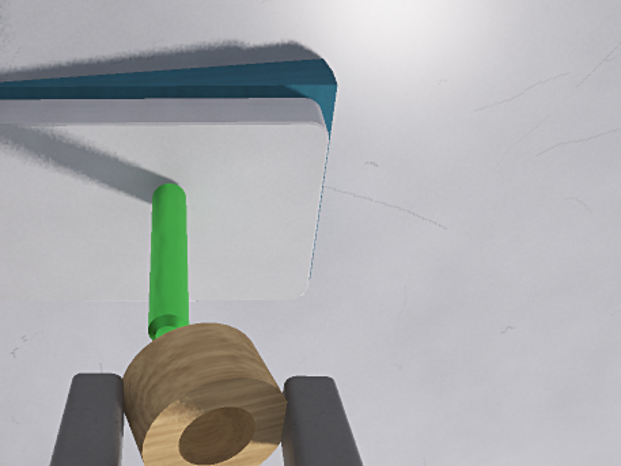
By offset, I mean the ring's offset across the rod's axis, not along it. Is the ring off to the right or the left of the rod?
It's off to the right.
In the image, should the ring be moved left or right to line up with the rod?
Left
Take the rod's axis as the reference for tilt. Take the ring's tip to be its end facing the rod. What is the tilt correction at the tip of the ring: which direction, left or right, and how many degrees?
Right, 17°
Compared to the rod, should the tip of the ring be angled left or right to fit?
Right.
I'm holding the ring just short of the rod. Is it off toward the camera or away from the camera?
It's off toward the camera.
